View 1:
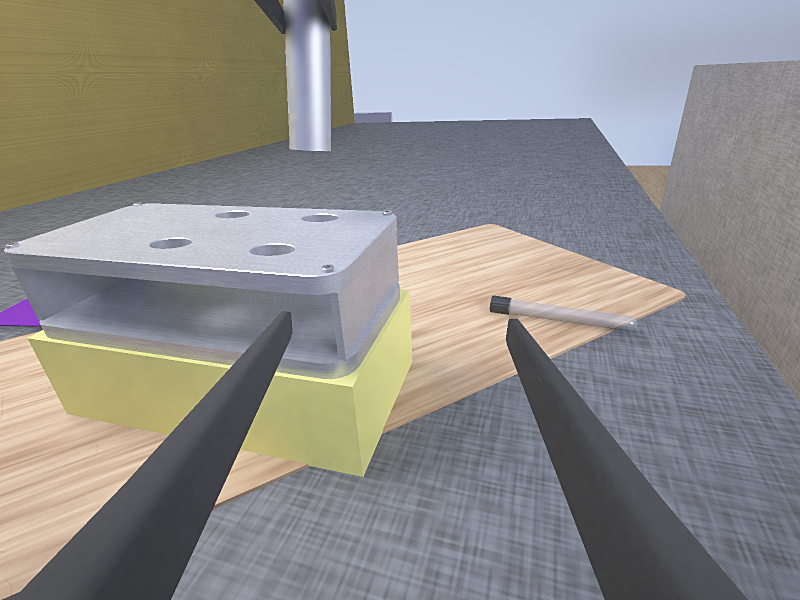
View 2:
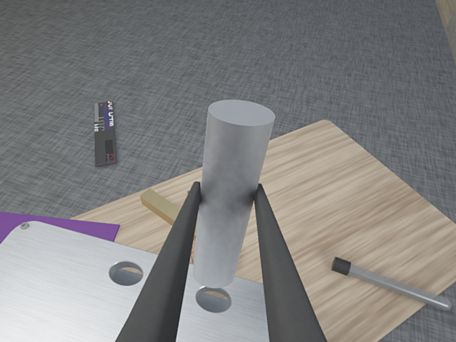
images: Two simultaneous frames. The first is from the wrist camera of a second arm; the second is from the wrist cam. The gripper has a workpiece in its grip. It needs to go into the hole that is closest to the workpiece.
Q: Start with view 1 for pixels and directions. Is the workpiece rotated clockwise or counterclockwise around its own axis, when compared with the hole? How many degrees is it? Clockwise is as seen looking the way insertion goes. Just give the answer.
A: Counterclockwise, 14 degrees
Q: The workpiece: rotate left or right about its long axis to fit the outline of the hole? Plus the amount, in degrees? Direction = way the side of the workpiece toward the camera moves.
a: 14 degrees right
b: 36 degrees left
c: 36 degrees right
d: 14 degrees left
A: d
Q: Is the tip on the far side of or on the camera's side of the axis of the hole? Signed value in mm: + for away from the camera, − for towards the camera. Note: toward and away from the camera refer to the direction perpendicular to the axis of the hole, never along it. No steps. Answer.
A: -1.5
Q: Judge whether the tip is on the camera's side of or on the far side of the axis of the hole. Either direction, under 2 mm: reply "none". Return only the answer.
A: none
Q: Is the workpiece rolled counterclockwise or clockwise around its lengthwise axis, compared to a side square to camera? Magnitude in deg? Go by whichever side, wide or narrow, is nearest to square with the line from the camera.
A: Clockwise, 13 degrees
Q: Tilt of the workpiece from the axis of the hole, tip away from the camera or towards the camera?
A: Towards
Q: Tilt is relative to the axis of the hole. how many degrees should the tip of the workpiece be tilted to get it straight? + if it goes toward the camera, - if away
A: -5°
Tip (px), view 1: [310, 150]
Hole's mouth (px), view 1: [319, 217]
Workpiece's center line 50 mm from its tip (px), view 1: [307, 17]
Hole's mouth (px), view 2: [213, 298]
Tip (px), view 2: [213, 274]
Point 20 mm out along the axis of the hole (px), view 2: [213, 281]
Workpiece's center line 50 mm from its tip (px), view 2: [227, 193]
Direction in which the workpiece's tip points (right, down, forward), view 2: [-0.12, 0.74, 0.66]
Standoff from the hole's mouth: 30.9 mm
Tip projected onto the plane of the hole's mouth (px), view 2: [213, 301]
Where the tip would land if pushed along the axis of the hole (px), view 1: [319, 218]
